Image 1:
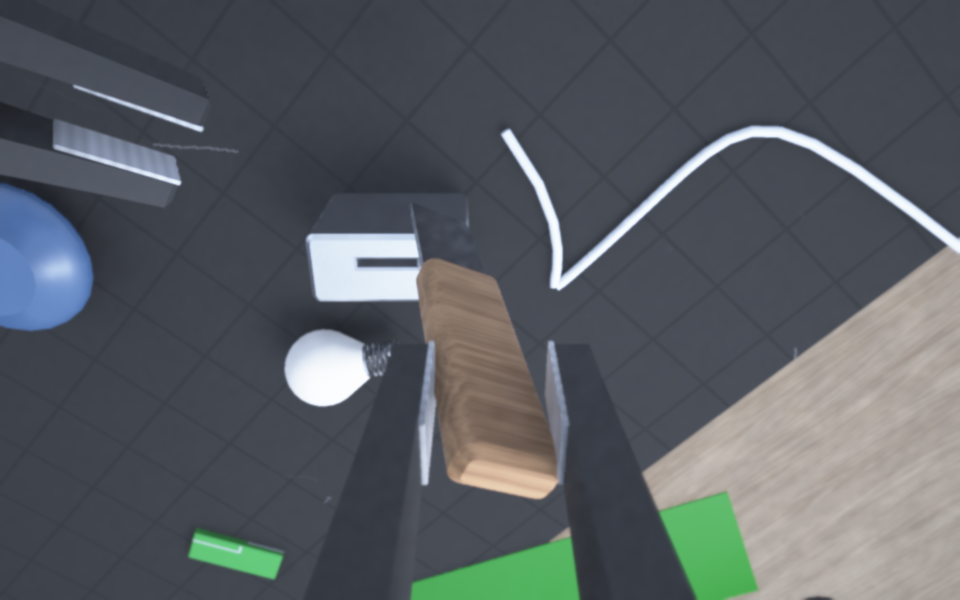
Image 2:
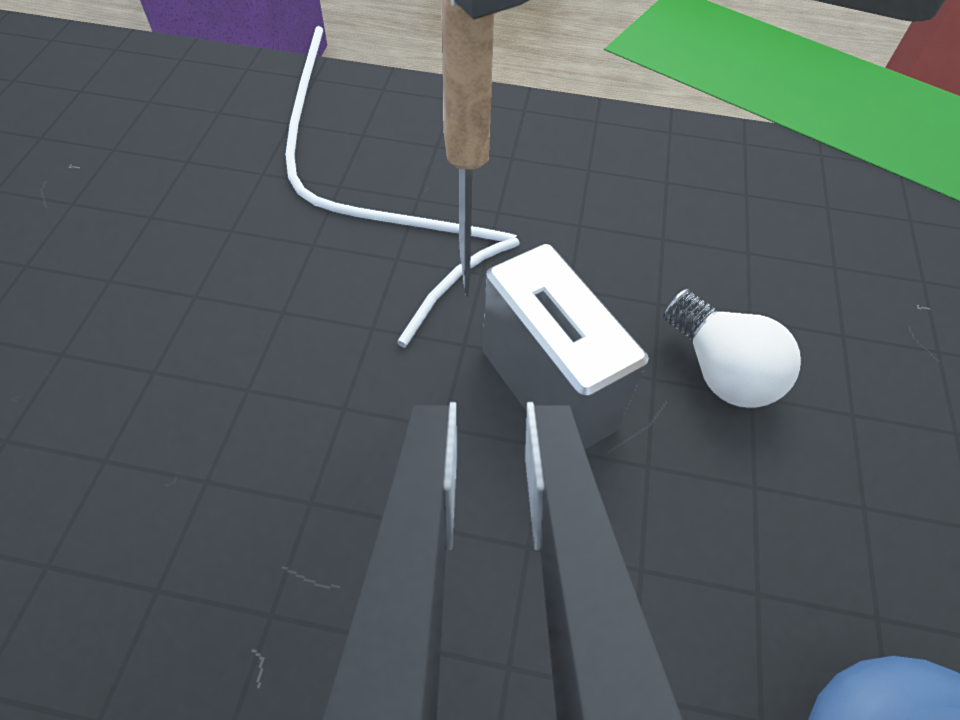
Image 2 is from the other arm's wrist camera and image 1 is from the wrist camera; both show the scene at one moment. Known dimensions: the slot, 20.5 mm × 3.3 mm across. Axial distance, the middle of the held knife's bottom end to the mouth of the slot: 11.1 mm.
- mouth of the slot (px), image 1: (386, 263)
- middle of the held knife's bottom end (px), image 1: (438, 213)
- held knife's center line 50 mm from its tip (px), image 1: (462, 302)
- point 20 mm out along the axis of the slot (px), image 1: (378, 290)
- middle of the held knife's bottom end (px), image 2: (464, 276)
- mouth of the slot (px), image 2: (558, 313)
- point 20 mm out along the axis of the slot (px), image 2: (567, 269)
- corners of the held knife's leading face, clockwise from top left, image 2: (460, 256), (463, 256), (468, 296), (465, 296)
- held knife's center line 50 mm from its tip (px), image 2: (465, 108)
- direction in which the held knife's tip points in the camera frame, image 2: [-0.02, 0.70, 0.72]
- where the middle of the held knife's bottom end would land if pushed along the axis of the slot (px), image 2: (463, 300)
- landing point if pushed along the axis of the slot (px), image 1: (440, 201)
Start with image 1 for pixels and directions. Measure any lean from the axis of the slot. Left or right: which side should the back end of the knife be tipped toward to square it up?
Left
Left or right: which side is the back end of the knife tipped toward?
Right
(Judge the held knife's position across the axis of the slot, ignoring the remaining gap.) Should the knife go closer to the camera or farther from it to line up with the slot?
Farther
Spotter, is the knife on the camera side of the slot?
Yes
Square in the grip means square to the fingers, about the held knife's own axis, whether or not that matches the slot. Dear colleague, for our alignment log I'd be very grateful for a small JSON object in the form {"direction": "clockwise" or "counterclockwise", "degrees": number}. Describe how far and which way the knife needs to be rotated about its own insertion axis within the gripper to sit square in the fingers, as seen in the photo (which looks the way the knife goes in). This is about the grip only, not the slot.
{"direction": "counterclockwise", "degrees": 26}
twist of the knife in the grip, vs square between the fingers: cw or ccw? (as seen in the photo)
cw
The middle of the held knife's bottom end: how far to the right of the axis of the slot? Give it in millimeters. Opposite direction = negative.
12.2
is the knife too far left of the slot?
no
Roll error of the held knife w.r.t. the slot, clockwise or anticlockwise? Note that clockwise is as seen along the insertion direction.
clockwise
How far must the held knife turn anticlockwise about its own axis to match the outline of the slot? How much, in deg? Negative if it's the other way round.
26
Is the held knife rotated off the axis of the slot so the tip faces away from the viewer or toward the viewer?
toward
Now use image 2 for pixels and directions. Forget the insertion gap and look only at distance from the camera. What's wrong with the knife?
Too far from the camera.
